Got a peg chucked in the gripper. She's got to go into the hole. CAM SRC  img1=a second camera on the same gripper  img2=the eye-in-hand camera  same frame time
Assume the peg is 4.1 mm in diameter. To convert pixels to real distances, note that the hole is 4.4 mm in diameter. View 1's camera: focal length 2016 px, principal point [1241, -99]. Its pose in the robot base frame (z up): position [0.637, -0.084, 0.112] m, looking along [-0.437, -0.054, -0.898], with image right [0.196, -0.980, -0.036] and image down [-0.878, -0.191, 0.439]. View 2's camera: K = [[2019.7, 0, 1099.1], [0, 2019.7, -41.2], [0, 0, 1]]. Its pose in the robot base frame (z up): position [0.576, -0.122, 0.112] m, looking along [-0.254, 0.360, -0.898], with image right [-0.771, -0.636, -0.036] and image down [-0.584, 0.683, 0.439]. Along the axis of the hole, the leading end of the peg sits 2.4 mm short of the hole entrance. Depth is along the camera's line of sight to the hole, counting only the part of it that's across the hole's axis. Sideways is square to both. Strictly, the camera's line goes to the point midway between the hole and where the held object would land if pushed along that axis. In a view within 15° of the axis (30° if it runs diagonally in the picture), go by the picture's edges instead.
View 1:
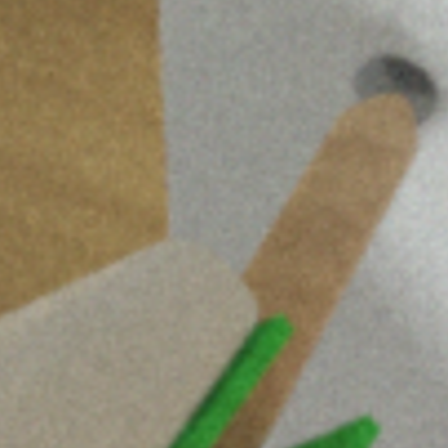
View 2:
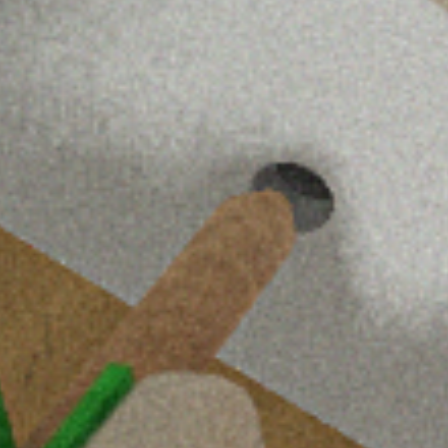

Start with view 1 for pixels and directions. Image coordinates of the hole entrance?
[395, 91]
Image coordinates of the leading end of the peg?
[391, 110]
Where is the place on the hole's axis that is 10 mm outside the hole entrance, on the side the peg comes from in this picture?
[308, 203]
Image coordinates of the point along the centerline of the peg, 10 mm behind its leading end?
[325, 227]
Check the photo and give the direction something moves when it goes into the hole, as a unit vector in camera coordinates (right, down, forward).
[0.04, -0.44, 0.90]
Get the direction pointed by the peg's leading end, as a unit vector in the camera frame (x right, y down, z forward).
[-0.07, -0.44, 0.89]
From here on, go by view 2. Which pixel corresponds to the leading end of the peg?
[271, 207]
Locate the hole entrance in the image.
[291, 198]
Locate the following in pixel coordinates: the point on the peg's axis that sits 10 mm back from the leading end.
[192, 309]
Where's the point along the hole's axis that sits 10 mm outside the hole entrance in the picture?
[208, 312]
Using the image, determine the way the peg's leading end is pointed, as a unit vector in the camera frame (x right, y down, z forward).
[-0.02, -0.36, 0.93]
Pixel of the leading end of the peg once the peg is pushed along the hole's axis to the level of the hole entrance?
[289, 182]
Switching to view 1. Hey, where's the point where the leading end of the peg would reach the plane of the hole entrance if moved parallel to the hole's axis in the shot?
[410, 85]
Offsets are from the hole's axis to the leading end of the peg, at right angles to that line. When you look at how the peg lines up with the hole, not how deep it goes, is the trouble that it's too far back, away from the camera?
No
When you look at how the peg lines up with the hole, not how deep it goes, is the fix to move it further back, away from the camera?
Yes
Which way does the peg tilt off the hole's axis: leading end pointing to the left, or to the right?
Left
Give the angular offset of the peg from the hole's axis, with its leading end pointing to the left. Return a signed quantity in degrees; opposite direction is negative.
4.9
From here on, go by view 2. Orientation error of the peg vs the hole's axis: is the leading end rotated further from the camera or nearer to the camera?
Further
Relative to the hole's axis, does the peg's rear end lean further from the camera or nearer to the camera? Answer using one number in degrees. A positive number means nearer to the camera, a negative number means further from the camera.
6.1
